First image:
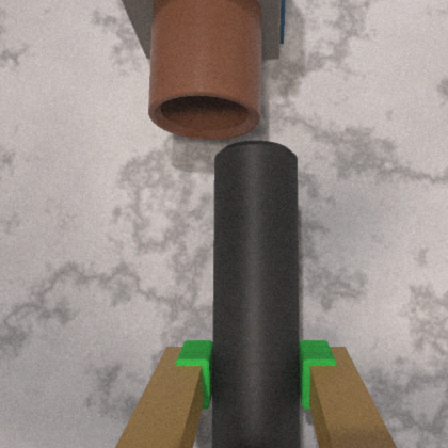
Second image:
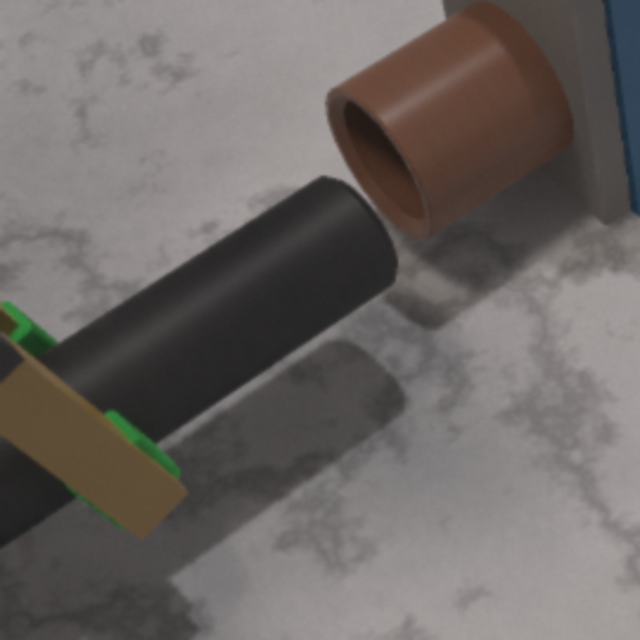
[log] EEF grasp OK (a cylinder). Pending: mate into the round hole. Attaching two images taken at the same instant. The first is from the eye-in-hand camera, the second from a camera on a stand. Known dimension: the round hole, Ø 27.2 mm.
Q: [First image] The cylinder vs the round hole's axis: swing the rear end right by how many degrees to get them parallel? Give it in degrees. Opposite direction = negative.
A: -1.0

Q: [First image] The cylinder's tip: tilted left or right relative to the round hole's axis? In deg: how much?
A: 1.0 degrees left

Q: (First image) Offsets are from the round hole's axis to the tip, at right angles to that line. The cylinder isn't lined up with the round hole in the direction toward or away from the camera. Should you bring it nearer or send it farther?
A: Farther

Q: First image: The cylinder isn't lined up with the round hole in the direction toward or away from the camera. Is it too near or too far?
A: Too near
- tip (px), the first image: (255, 153)
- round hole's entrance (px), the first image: (204, 119)
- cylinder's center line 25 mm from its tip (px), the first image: (255, 237)
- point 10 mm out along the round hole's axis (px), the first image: (203, 150)
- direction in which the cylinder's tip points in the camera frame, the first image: [0.00, -0.99, 0.11]
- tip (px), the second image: (364, 225)
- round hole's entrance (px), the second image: (377, 165)
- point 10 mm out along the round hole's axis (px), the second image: (334, 192)
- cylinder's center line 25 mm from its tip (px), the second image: (252, 298)
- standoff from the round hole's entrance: 13.3 mm
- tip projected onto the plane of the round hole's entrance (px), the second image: (422, 188)
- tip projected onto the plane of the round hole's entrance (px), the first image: (256, 110)
